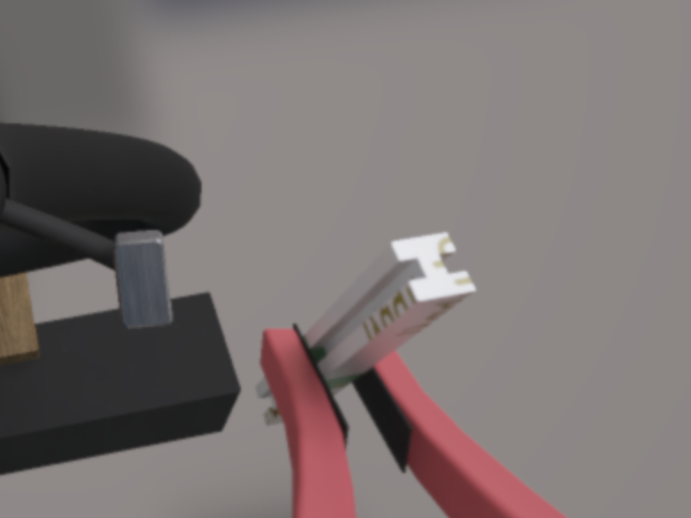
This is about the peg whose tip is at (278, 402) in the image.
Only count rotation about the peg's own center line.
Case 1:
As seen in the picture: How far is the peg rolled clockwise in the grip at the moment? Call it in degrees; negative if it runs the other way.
-11
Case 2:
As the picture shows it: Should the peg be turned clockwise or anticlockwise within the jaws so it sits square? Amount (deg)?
11° clockwise
